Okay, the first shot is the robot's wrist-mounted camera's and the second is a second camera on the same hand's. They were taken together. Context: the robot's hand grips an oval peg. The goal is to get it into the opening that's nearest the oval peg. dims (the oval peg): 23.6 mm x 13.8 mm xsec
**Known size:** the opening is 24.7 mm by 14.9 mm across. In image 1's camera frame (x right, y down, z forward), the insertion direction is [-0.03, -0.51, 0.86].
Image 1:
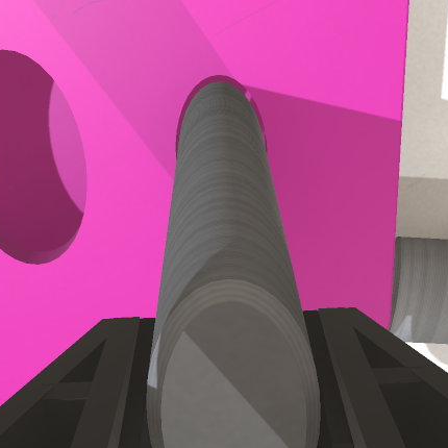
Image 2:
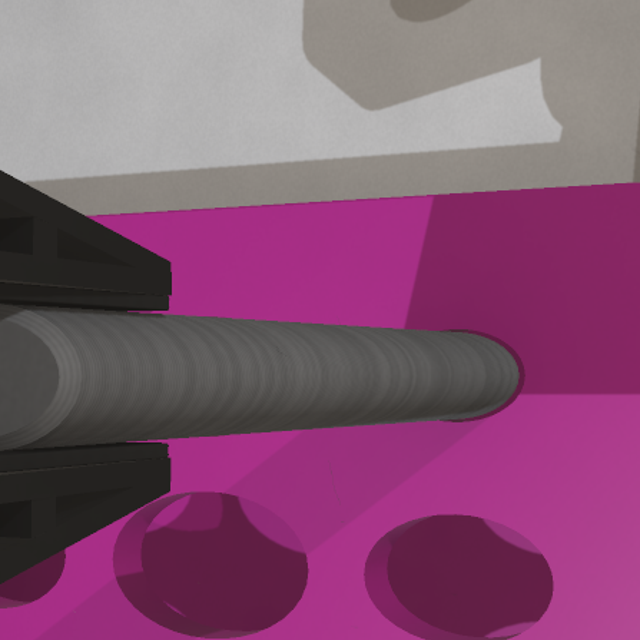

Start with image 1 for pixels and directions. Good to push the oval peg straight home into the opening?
Yes. It's lined up and straight, so guide it straight in.
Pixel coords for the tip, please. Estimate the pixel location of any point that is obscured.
x=221, y=156
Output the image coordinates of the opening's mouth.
x=221, y=155
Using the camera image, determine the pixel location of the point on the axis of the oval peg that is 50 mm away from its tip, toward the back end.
x=227, y=272
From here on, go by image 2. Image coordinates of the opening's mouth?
x=456, y=375
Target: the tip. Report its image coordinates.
x=456, y=375
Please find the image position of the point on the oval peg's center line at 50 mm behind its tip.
x=227, y=376
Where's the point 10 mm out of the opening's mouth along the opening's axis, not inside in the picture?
x=420, y=375
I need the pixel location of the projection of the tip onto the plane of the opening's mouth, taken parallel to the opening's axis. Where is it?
x=457, y=375
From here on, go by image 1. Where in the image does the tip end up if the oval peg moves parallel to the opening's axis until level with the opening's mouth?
x=221, y=156
